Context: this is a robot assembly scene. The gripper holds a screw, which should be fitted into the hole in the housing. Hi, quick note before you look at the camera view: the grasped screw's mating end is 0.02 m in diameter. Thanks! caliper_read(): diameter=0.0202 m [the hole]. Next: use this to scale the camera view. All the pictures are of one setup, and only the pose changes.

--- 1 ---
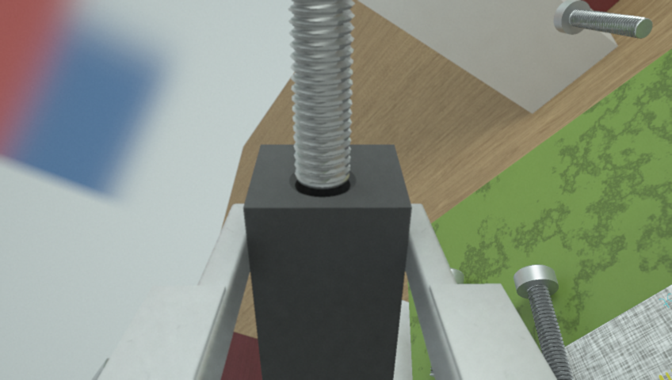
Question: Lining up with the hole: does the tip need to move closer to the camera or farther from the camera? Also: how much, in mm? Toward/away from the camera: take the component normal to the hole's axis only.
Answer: 0.0 mm

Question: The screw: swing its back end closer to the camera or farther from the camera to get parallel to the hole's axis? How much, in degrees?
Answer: 0 degrees

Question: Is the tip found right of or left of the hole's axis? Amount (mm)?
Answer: 0.0 mm
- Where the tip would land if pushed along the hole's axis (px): (322, 179)

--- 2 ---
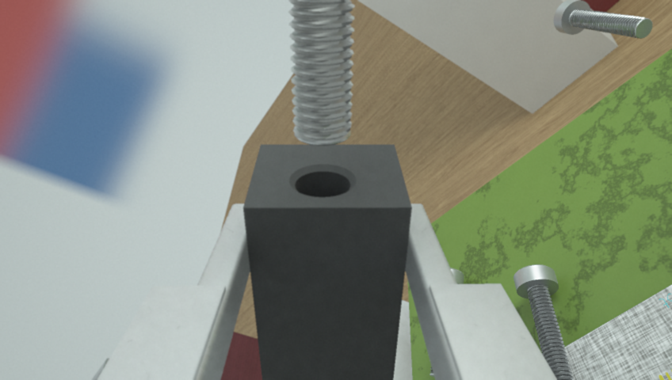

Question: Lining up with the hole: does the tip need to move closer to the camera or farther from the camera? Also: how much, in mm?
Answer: Farther, 0.1 mm

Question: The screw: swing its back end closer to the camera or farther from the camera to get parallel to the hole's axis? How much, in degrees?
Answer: 0 degrees

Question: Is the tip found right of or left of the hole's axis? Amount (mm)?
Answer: Right, 0.1 mm
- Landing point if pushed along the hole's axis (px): (322, 179)

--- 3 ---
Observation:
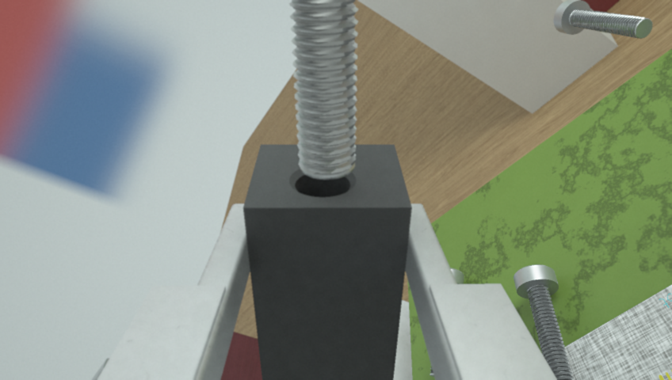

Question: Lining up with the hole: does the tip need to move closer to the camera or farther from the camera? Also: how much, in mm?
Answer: Farther, 3.5 mm

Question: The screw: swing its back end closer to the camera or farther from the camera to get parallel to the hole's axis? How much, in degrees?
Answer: Farther, 1 degree

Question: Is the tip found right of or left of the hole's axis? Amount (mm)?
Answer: Right, 1.7 mm
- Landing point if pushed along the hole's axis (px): (327, 184)

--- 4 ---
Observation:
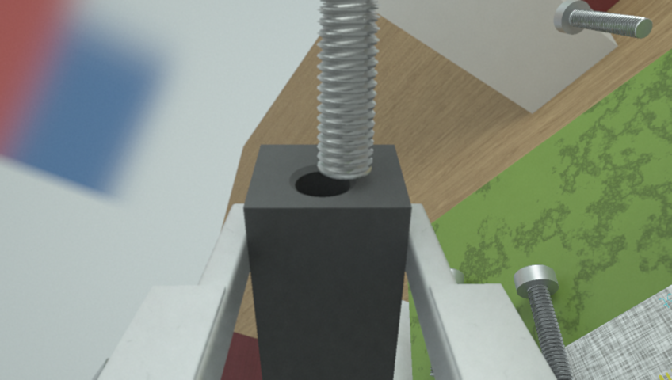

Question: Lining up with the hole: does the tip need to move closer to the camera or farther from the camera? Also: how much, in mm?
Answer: Closer, 0.9 mm

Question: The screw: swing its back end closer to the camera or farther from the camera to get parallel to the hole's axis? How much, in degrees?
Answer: Closer, 5 degrees

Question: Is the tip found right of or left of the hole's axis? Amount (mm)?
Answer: Right, 7.9 mm
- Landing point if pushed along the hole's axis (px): (344, 178)

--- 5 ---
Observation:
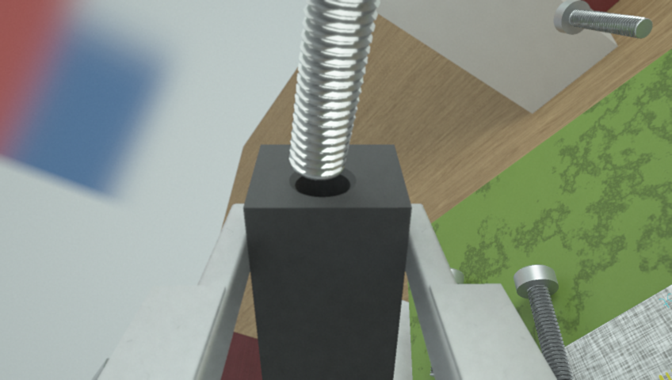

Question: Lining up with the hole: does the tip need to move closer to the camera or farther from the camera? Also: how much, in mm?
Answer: Farther, 1.7 mm

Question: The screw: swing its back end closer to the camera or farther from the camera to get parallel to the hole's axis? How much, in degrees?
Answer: Farther, 14 degrees

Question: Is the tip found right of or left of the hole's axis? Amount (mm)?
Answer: Left, 2.0 mm
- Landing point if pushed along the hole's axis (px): (317, 182)

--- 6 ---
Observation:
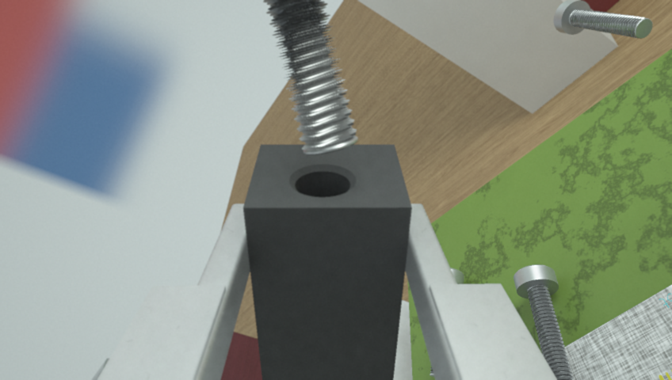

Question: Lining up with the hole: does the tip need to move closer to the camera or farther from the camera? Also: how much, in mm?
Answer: Farther, 1.5 mm

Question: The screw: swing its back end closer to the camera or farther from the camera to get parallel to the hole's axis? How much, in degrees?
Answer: Closer, 15 degrees

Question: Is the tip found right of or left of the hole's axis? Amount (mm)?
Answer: Right, 3.0 mm
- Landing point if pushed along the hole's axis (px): (331, 181)

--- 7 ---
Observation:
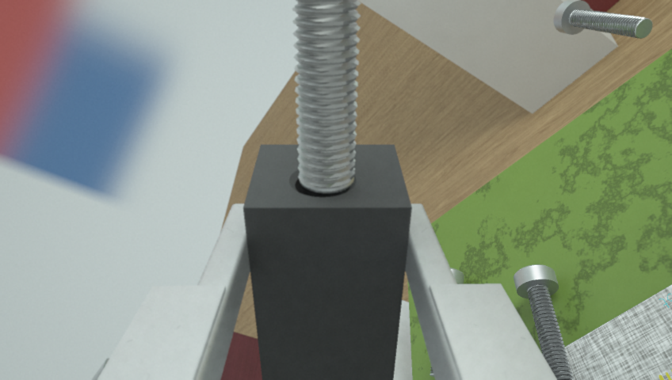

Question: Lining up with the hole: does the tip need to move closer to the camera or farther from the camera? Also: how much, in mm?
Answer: Farther, 4.0 mm

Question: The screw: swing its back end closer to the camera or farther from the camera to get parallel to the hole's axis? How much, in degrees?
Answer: 0 degrees

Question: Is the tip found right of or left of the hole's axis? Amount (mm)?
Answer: Right, 1.4 mm
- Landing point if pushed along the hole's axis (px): (326, 185)

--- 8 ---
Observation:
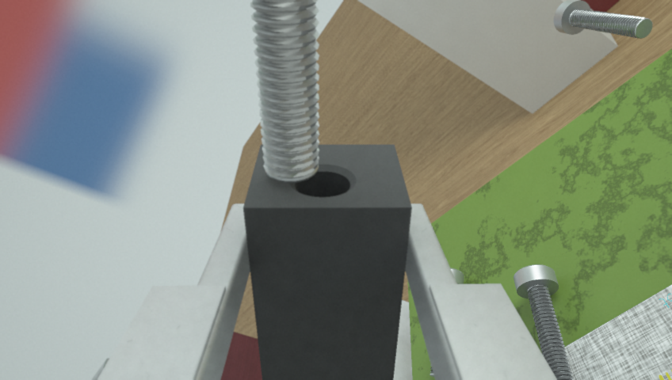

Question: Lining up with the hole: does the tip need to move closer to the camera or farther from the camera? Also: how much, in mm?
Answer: Closer, 2.6 mm

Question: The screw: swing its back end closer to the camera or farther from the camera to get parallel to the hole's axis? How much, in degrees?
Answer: Farther, 5 degrees

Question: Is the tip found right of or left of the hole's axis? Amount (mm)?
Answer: Left, 11.0 mm
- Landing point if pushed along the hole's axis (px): (292, 177)
